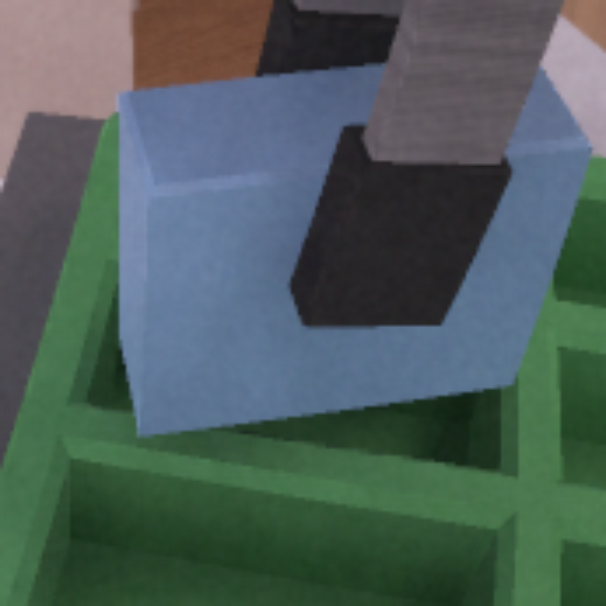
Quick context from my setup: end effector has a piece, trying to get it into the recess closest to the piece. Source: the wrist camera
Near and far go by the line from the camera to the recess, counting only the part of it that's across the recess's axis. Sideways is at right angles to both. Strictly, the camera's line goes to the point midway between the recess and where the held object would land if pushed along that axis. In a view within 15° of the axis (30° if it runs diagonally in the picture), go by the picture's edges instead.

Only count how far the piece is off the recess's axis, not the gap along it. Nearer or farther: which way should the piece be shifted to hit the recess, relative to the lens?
Farther
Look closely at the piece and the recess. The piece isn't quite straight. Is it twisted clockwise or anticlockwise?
anticlockwise
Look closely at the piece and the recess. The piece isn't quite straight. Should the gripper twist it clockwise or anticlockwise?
clockwise
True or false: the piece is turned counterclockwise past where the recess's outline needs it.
True
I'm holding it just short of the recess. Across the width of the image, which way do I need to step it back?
To the left.
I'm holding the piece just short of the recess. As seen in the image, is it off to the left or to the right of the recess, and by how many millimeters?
To the right, 1.7 mm
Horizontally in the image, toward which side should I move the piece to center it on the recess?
The left.
